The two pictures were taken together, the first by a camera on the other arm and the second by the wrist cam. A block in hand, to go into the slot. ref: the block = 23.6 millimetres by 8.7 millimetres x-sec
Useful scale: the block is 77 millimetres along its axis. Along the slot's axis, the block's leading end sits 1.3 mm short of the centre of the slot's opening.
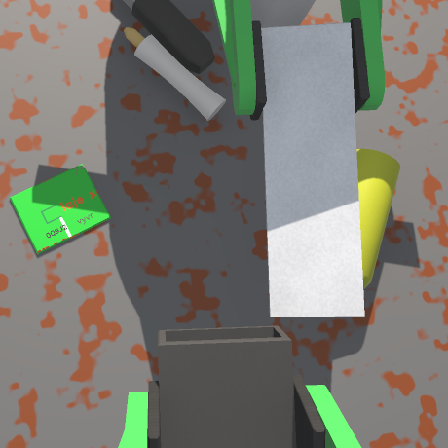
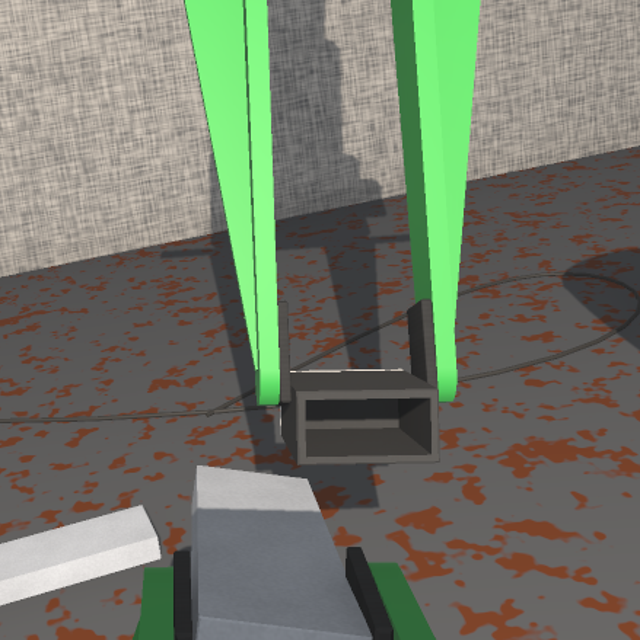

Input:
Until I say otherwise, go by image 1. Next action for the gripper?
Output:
Swing the block's rear end 3 degrees to the near side, pivoting on its tip. Turn it 8 degrees counterclockwise, as seen from its rear end. Shift the block 23.5 mm left and 17.0 mm to the near side. Then slide it straight in.
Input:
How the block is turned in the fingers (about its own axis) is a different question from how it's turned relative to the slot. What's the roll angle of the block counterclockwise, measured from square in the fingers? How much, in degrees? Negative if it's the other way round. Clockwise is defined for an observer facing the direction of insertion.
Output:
-8
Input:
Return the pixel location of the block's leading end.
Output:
(315, 315)
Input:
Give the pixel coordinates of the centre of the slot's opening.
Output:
(221, 333)
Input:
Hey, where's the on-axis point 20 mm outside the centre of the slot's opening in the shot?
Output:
(218, 250)
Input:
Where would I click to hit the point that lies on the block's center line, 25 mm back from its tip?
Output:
(311, 219)
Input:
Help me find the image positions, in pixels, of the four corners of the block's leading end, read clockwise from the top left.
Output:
(269, 313), (359, 312), (364, 317), (270, 317)
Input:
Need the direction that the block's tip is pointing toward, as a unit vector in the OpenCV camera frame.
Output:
[0.02, 1.00, -0.10]
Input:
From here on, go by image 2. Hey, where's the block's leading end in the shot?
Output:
(249, 491)
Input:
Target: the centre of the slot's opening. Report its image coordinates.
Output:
(368, 427)
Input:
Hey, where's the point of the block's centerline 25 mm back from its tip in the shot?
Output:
(256, 531)
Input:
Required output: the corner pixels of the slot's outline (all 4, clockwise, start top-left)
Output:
(305, 399), (430, 397), (431, 454), (306, 457)
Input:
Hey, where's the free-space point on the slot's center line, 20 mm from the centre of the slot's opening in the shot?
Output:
(388, 446)
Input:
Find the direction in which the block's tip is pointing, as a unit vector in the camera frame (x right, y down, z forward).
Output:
[-0.01, -0.02, 1.00]
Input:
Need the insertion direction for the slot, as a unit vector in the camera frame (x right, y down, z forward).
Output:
[-0.02, 0.03, 1.00]
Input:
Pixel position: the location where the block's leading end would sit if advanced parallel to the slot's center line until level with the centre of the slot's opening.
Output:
(248, 490)
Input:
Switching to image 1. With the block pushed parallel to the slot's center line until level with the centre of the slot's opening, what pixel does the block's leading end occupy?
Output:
(315, 320)
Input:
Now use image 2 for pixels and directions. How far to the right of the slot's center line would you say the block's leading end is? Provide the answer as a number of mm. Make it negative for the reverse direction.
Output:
-25.8
